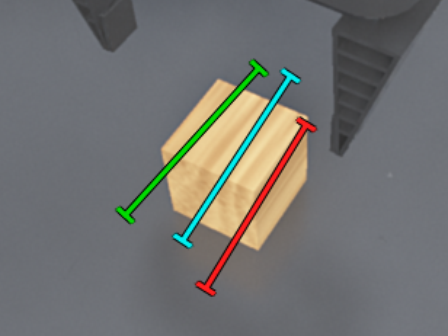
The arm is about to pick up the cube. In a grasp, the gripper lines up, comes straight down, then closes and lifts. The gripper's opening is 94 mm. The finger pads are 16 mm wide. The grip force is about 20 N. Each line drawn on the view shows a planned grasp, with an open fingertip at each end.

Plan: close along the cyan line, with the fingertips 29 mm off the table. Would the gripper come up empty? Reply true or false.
false
